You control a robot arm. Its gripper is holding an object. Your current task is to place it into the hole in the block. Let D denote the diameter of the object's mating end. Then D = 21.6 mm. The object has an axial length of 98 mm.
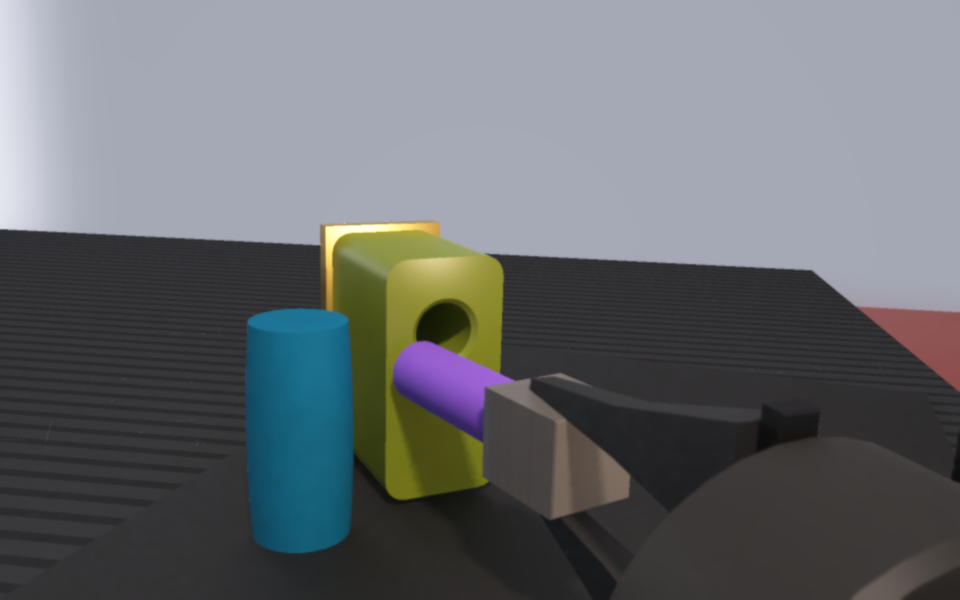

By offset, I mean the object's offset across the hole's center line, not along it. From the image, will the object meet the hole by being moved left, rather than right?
No

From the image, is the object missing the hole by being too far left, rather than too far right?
Yes

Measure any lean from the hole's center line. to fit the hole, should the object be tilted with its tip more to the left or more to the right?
right

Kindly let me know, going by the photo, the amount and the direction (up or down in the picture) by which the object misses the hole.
Down, 11 mm
